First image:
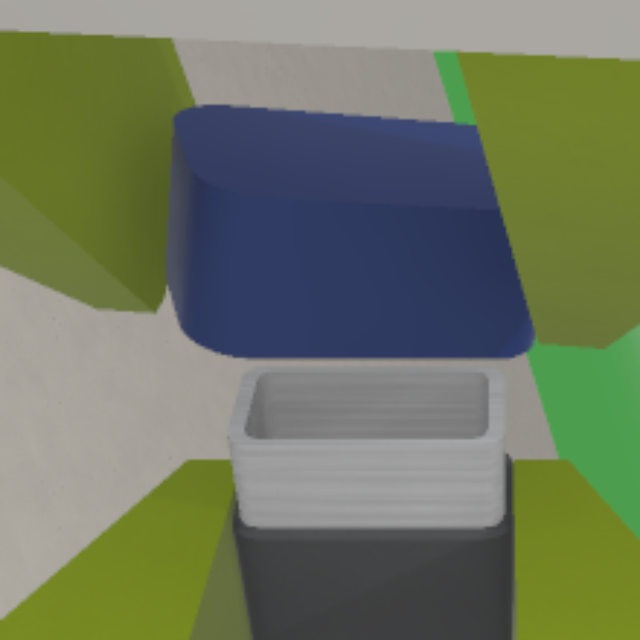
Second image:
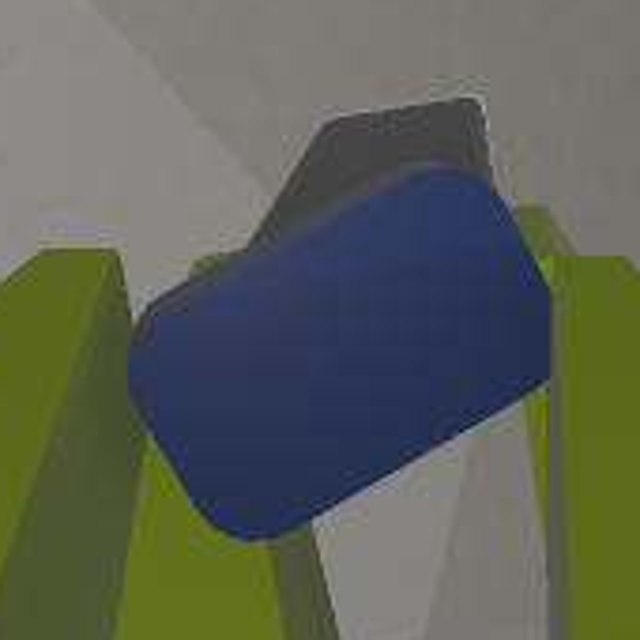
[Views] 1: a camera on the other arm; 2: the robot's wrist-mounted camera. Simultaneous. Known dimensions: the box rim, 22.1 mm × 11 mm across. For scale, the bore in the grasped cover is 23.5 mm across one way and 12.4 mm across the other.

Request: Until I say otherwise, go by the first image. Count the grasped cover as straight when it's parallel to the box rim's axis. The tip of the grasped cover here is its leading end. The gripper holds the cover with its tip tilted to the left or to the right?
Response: The tip is tilted to the left.

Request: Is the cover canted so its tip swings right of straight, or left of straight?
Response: Left

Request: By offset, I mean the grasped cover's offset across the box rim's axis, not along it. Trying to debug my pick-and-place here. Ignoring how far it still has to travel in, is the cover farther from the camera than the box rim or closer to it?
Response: Farther

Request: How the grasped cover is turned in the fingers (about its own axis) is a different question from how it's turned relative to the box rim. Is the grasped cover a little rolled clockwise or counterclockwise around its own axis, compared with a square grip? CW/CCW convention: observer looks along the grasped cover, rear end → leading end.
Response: Counterclockwise

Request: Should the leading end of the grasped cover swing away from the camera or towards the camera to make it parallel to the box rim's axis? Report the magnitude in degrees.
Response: Away, 3.5 degrees

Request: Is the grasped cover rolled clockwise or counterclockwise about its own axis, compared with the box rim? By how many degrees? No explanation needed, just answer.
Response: Counterclockwise, 18.6 degrees

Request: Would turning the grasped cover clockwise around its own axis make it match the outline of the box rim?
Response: Yes
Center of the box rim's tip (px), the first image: (369, 403)
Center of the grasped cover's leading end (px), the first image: (352, 306)
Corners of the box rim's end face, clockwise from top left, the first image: (244, 366), (504, 366), (504, 444), (223, 444)
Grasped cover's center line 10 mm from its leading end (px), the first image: (369, 189)
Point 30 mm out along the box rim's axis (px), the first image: (341, 37)
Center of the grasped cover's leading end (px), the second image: (332, 329)
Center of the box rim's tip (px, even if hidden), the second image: (362, 346)
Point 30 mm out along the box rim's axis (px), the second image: (334, 472)
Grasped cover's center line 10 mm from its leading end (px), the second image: (347, 349)
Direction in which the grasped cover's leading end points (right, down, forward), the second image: [-0.19, -0.12, 0.97]
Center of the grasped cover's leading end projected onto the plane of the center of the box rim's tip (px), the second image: (339, 306)
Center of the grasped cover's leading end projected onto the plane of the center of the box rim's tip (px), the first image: (358, 379)
